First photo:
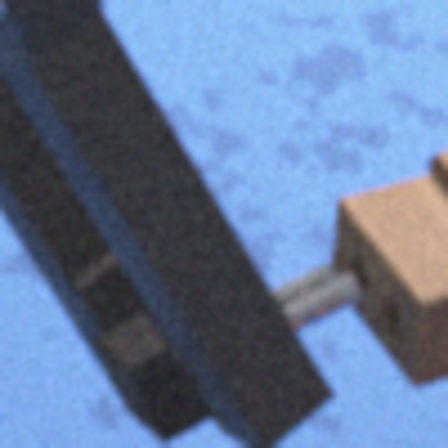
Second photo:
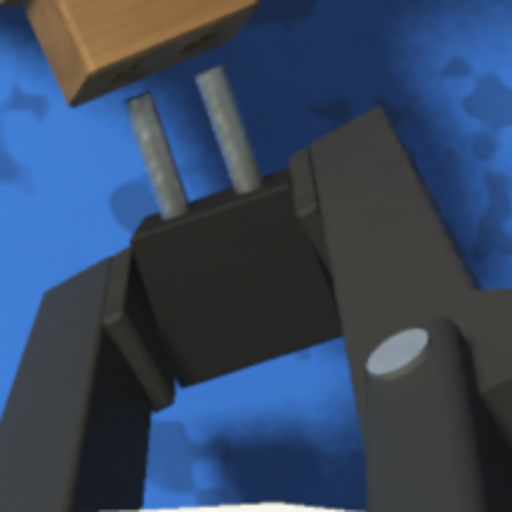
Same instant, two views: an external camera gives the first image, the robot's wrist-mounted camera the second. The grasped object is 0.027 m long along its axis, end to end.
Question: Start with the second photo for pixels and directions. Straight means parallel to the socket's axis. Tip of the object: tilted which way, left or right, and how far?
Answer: 6.7° to the right
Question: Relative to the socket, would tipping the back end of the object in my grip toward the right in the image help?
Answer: Yes
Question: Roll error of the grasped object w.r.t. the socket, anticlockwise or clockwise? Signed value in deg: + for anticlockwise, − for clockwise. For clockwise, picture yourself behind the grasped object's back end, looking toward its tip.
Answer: 30.0
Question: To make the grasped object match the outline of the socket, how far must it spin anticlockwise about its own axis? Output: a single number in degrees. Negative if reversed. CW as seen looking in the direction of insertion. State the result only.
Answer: -30.0
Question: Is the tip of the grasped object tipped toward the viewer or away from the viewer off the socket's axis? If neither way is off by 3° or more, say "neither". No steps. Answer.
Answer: toward
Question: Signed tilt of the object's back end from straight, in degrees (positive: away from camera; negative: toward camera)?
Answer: +15.0°
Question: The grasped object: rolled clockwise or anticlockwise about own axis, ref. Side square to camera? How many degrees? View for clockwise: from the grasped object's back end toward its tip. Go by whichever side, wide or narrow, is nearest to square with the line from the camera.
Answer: anticlockwise, 9.7°
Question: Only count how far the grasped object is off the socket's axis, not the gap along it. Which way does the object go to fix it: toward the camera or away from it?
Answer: Away from the camera, 2 mm.
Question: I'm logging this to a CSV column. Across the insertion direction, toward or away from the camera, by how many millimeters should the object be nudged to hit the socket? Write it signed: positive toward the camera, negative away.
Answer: -2
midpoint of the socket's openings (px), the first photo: [373, 293]
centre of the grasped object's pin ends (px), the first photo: [344, 280]
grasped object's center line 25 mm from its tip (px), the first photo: [143, 382]
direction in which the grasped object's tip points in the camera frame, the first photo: [0.89, -0.40, 0.21]
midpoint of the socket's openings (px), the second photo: [165, 57]
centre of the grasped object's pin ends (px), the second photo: [172, 84]
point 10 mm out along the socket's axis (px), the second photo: [208, 147]
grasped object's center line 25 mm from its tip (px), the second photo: [258, 328]
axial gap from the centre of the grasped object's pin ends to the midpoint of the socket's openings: 0.3 cm
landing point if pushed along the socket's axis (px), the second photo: [159, 56]
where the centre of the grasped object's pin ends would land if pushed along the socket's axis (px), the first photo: [369, 273]
